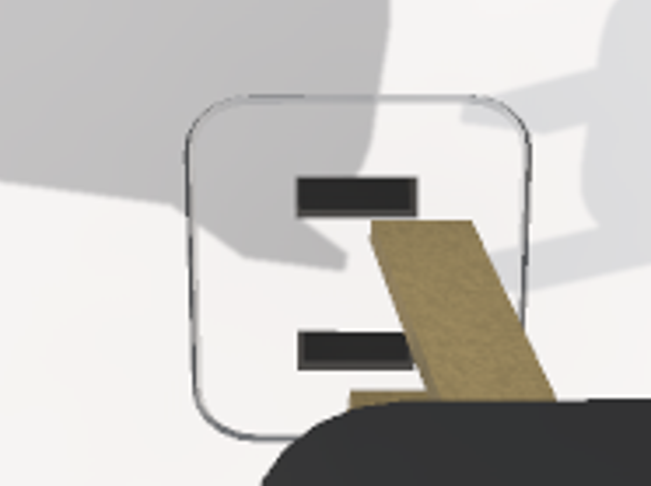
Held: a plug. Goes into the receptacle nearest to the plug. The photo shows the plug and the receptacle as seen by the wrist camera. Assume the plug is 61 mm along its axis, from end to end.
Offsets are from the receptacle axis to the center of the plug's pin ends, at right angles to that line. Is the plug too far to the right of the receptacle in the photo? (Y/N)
Y
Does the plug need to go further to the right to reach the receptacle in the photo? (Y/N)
N
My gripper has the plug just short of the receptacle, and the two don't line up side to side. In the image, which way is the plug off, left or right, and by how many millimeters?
Right, 2.9 mm
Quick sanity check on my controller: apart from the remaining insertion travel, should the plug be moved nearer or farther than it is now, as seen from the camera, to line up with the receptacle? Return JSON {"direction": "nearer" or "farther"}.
{"direction": "farther"}
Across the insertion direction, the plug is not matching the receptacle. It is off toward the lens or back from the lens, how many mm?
Toward the lens, 3.6 mm.
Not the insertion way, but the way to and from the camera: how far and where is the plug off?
3.6 mm too close to the camera
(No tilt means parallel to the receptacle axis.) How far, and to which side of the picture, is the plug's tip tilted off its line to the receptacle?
8.4° to the left
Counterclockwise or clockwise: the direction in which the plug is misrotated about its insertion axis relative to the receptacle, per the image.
clockwise
